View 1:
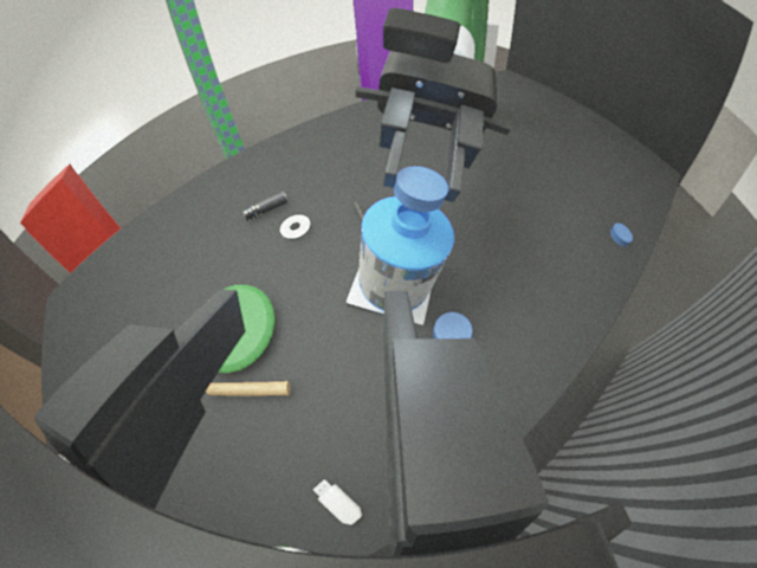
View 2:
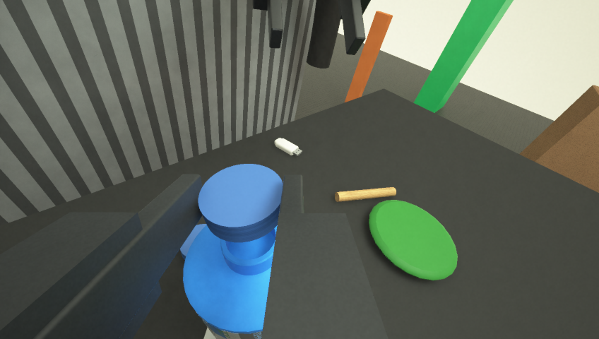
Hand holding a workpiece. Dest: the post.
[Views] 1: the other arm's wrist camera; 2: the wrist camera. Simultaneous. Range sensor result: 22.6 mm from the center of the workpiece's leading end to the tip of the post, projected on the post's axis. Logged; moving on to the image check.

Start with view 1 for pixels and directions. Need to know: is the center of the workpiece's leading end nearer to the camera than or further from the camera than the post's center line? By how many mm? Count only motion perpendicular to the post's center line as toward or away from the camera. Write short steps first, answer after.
View 1: leading end at (418, 194), post at (413, 214)
View 2: leading end at (246, 207), post at (251, 236)
Let g be the gap along the axis, d the offset away from view 1's camera, and s the offset to the right in view 1
s ≈ 0.3 mm
In view 1 it looks 15.2 mm out along the axis: 0.7 g + 0.71 d = 15.2
In view 2 it looks 13.4 mm out along the axis: 0.55 g - 0.77 d + 0.32 s = 13.4
Solving: g = 22.8 mm, d = -1.0 mm
Answer: 1.0 mm nearer
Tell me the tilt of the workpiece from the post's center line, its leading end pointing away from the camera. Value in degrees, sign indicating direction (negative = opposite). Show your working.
If it were straight, the workpiece would be seen about 49° from end-on
It's seen about 50° from end-on
Its tail end leans 50 - 49 = 1° further from the camera, so its leading end points nearer to the camera
Answer: -1
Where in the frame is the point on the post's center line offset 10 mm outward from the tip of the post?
(415, 205)
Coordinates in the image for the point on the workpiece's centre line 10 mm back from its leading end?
(422, 184)
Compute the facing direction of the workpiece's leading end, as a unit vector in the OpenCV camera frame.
[-0.12, 0.50, 0.85]
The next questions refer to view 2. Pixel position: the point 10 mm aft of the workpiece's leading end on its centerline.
(242, 193)
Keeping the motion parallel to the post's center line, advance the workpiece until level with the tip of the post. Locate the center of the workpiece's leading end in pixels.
(250, 234)
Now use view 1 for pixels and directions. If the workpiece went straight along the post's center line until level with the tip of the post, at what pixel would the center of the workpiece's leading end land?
(413, 215)
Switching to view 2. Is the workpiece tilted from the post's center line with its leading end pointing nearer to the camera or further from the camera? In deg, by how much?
1° further
